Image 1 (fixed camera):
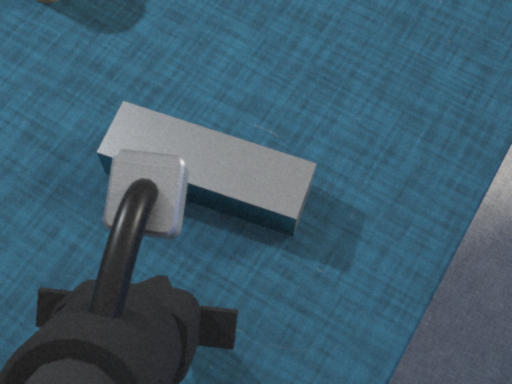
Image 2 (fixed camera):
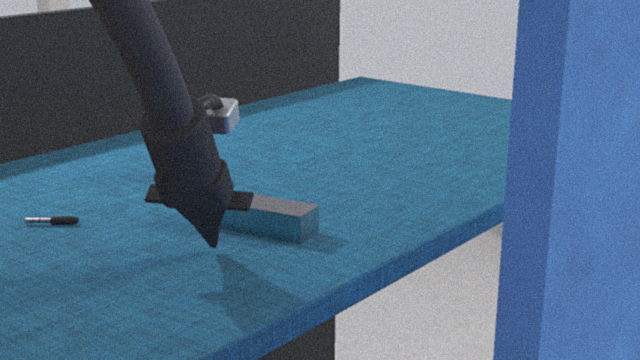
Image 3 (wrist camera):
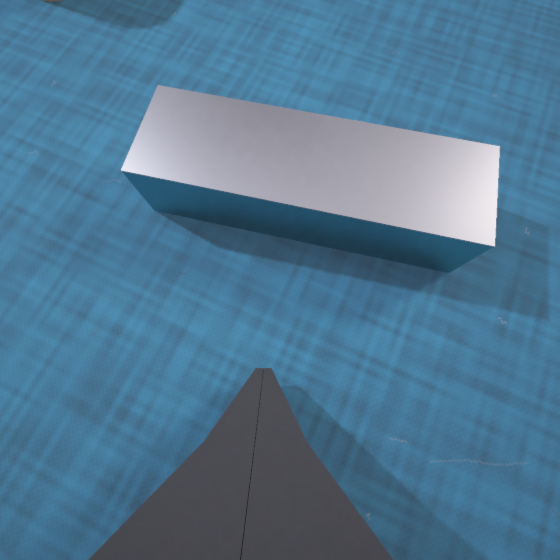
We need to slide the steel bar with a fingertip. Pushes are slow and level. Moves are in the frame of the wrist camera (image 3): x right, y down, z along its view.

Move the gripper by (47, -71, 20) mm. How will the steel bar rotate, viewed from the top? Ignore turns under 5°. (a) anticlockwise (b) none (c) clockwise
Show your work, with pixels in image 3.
The push goes from (264, 376) to (369, 208).
In image 3, it goes mostly up.
The center of mass is at (307, 182). Projected to the push's height, it's at (306, 192).
The push's line passes right of the center of mass.
Pushing up, right of the center of mass, turns it counterclockwise.
Answer: a

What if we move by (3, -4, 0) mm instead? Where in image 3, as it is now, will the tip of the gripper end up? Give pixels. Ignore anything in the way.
(270, 365)

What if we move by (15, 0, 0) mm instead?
(301, 376)
